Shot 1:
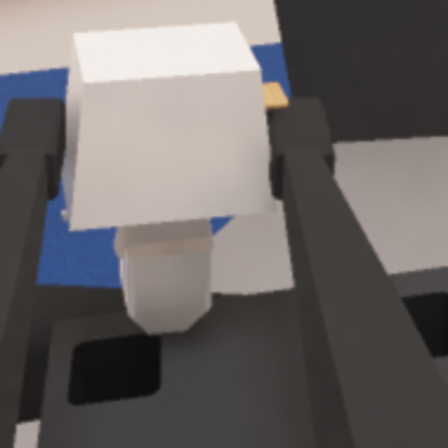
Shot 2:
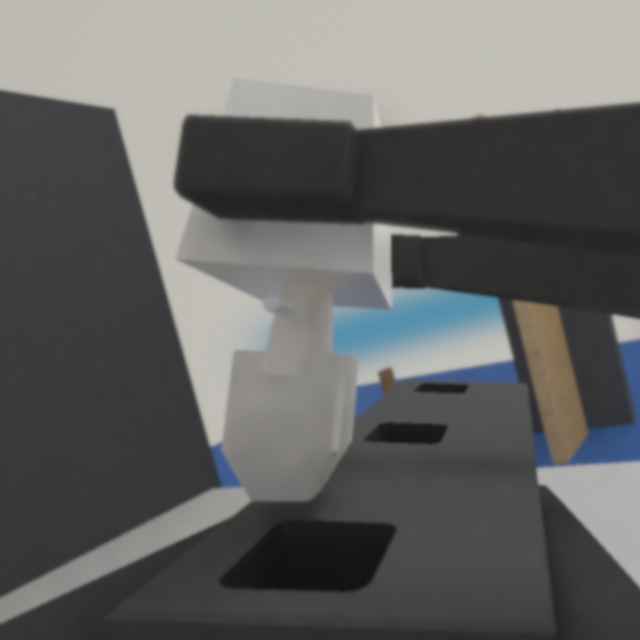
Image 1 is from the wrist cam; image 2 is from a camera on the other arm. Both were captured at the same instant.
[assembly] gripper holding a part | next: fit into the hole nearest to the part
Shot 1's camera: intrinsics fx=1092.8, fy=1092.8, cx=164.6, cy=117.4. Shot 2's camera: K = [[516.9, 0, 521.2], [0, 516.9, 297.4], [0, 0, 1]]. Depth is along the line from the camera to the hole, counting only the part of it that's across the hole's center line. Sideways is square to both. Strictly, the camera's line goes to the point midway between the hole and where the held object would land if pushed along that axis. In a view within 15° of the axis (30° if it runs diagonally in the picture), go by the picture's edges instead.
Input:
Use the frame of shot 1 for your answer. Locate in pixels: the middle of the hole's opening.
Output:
[115, 367]

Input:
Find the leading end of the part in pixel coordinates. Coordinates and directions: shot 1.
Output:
[164, 318]

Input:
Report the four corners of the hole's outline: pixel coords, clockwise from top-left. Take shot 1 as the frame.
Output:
[73, 342], [161, 330], [161, 394], [66, 407]

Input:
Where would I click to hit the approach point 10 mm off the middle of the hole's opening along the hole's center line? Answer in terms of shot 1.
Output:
[103, 324]

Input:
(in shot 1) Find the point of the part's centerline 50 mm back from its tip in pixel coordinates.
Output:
[163, 72]

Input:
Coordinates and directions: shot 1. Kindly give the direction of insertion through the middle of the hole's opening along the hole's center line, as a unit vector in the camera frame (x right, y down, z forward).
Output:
[0.18, 0.86, 0.48]

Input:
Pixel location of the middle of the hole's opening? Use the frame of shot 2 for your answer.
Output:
[317, 551]

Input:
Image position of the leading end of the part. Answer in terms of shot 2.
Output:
[287, 494]

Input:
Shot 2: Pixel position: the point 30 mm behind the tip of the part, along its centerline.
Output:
[309, 283]

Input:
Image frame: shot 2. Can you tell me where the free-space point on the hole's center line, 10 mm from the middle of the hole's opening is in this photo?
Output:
[320, 469]

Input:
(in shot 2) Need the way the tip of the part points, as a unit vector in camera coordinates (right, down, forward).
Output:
[-0.04, 0.99, -0.16]

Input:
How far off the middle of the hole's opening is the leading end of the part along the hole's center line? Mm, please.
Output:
3.0 mm

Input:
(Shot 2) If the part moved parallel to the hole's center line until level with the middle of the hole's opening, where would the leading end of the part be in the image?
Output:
[286, 515]

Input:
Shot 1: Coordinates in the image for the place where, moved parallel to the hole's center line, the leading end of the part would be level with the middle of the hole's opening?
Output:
[167, 331]

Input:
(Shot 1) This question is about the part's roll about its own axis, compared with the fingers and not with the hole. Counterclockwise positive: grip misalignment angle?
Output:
+9°

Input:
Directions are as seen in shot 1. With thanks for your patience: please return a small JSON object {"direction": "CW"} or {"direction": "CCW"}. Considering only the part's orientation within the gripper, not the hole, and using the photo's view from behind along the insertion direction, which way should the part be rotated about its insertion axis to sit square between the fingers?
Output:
{"direction": "CW"}

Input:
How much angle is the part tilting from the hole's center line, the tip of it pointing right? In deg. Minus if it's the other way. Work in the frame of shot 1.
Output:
-10

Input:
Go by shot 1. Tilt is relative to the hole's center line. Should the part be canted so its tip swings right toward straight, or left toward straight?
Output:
Right

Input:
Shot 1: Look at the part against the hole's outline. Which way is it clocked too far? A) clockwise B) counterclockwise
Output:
B

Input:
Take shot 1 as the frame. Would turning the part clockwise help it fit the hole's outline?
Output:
Yes.

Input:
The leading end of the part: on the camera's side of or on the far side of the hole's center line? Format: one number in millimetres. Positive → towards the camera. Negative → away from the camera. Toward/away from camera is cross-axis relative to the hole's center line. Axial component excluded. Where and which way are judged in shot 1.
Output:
-6.0

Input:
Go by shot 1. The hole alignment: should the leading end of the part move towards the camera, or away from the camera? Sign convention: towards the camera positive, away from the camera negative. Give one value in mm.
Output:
6.0

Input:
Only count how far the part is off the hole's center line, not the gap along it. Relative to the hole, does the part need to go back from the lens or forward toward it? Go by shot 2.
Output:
Forward toward the lens, 11.5 mm.

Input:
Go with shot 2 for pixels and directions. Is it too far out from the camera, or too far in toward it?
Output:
Too far out from the camera, 11.5 mm.
